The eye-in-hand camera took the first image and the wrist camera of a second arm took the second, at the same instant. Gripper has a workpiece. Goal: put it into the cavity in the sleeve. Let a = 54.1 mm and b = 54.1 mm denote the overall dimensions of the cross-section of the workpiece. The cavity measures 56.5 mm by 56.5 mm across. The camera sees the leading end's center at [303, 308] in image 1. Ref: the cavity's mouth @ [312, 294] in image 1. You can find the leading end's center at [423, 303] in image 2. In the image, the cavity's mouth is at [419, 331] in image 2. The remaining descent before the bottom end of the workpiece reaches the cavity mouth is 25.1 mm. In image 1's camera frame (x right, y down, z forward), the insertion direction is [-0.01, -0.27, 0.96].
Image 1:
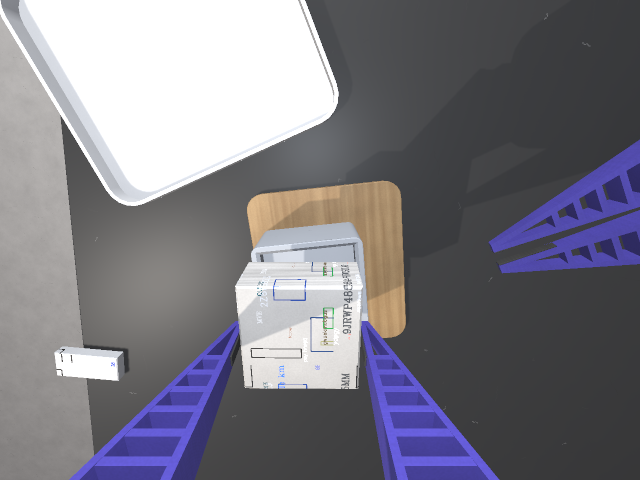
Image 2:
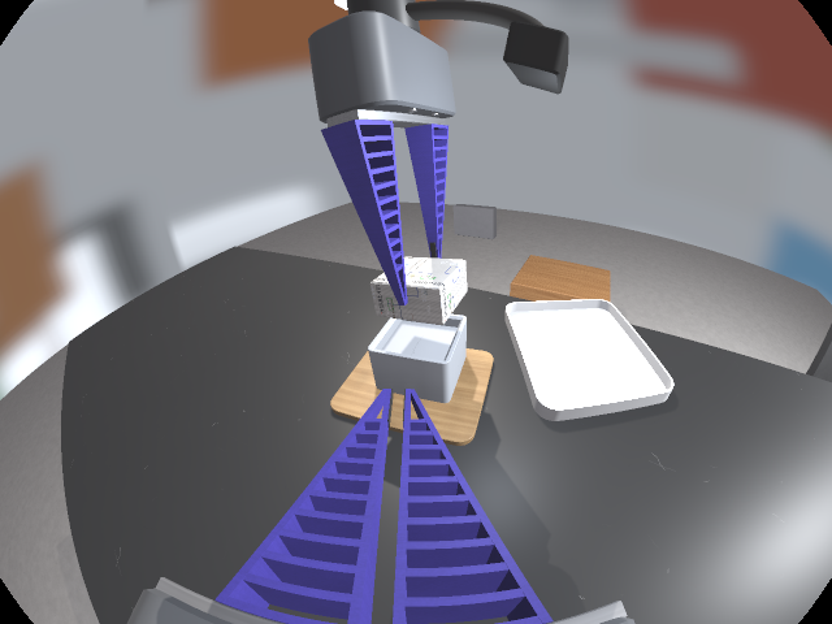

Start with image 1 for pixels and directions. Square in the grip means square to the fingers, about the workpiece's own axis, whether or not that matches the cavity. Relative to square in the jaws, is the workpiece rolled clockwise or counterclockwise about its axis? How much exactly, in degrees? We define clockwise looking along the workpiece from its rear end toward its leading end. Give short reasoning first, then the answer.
Across its leading end, its midline runs from [254, 308] to [352, 308]
Square in the fingers, that would run from [254, 308] to [352, 308]
So it's rolled about 0°
=> 0°

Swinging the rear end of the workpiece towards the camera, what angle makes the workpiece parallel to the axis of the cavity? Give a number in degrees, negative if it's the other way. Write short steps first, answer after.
If it were straight, the workpiece would be seen about 28° from end-on
It's seen about 31° from end-on
Its rear end leans 31 - 28 = 3° away from the camera, so its leading end points towards the camera
=> 3

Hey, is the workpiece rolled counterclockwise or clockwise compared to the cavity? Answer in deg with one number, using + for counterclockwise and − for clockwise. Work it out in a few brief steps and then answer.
Across its leading end, its midline runs from [254, 308] to [352, 308]
Matched to the cavity, that would run from [255, 312] to [352, 304]
So it's rolled about 6° clockwise
=> -6

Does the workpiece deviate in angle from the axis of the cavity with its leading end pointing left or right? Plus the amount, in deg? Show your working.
Leading end at [303, 308]
20 mm back along its center line: [301, 330]
If it were straight, that would be at [302, 328]
The difference has a component of 0.5 px left
At about 2.12 px/mm, that's 0.5 / 2.12 = 0.2 mm
Its rear end leans asin(0.2 / 20) = 1° that way, so its leading end points right
=> Right, 1°

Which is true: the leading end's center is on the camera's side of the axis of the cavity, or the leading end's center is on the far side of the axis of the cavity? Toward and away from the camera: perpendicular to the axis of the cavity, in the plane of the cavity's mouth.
Camera's side

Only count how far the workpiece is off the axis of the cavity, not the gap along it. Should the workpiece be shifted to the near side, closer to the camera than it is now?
No

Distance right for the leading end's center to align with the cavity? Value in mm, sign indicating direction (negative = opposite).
4.2

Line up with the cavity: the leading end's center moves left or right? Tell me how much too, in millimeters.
Right, 4.2 mm
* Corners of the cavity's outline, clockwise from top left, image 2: [400, 310], [461, 318], [443, 358], [373, 347]
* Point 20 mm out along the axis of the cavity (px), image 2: [417, 311]
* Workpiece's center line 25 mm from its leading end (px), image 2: [420, 274]
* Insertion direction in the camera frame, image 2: [0.08, 0.85, 0.52]
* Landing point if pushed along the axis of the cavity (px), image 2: [425, 330]
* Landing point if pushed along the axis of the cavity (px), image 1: [305, 288]
